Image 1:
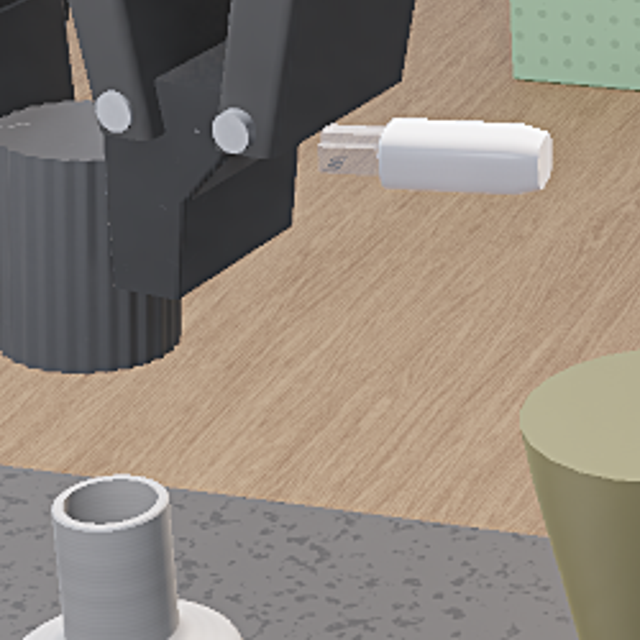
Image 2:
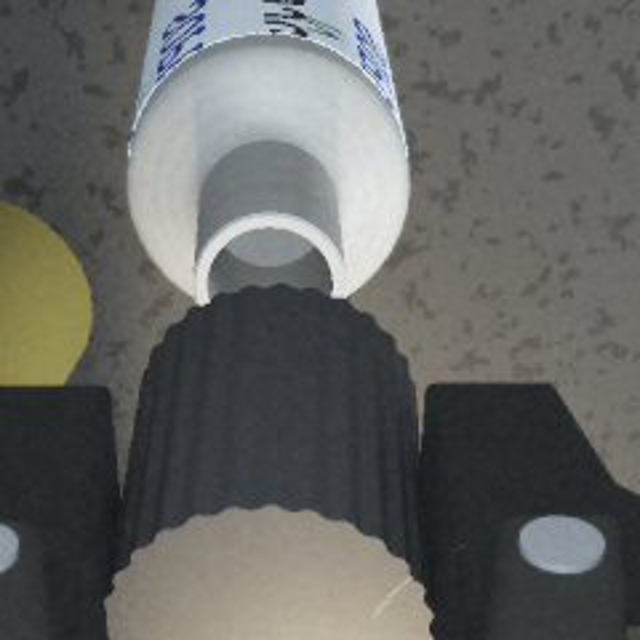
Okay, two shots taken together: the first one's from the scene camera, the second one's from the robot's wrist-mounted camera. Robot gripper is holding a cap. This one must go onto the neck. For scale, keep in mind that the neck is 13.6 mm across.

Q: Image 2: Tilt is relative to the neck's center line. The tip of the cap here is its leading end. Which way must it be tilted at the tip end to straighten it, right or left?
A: left
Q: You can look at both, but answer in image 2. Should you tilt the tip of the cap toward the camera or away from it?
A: away
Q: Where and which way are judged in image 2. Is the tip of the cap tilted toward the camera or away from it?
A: toward
